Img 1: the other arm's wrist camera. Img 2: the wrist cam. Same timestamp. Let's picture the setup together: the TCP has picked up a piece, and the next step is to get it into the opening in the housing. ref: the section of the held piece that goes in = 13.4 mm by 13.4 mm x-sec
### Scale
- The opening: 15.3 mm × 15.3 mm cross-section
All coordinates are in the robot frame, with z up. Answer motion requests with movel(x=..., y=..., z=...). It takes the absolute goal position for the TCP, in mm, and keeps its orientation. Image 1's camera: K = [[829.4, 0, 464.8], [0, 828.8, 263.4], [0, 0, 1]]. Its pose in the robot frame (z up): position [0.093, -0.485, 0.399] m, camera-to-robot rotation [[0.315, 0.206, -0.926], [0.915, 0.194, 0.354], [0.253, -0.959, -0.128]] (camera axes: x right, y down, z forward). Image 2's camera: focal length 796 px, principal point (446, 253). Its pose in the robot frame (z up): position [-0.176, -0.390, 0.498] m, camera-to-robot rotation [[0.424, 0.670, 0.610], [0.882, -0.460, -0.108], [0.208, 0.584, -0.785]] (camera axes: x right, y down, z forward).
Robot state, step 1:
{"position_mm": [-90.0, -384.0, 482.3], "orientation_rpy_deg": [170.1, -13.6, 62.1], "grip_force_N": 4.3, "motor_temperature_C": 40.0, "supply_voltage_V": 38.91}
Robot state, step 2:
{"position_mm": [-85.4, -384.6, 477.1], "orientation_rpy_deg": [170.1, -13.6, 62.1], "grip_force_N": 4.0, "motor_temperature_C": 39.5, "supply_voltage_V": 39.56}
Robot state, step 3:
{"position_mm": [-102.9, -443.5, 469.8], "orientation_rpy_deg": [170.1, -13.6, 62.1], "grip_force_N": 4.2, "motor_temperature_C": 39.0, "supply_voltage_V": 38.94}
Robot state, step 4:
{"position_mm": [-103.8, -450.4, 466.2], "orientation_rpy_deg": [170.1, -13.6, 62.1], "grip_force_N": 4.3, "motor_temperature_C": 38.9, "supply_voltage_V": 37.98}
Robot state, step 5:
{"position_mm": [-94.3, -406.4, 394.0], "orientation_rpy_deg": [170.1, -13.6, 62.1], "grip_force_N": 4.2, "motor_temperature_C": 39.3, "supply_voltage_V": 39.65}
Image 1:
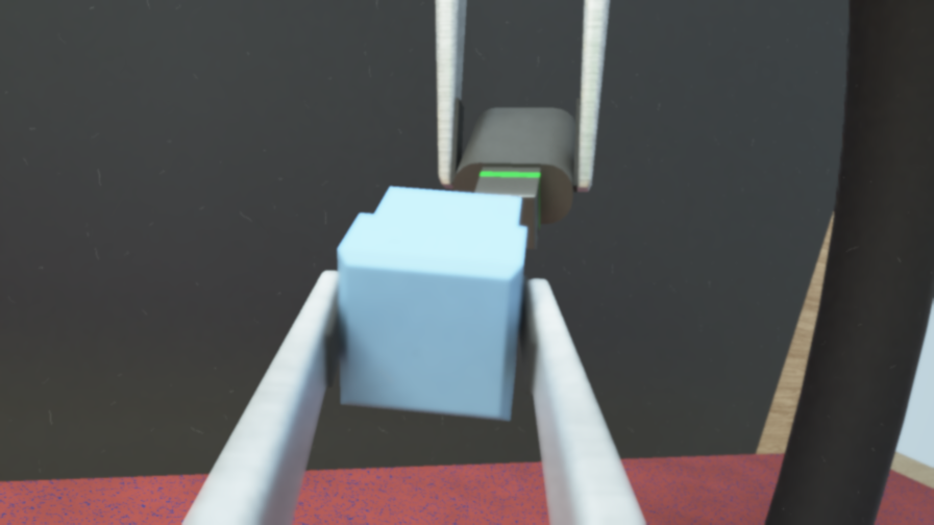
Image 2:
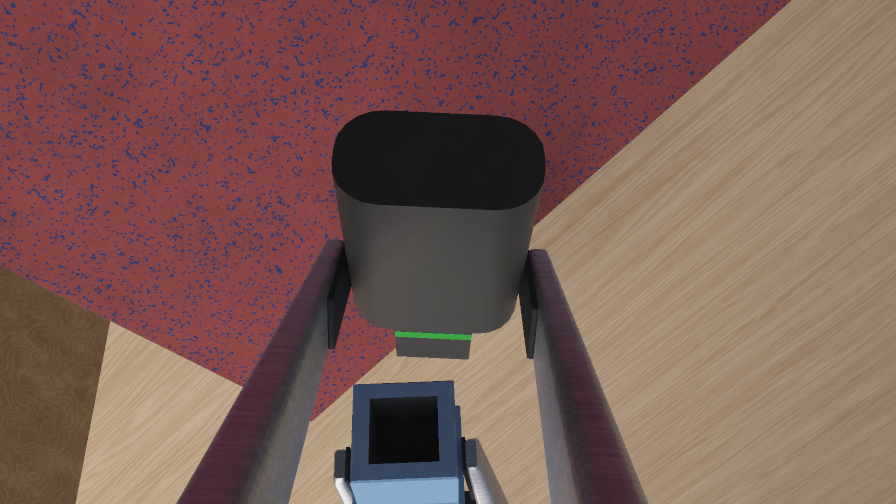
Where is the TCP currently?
[-94.3, -406.4, 394.0]
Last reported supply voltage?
39.65 V
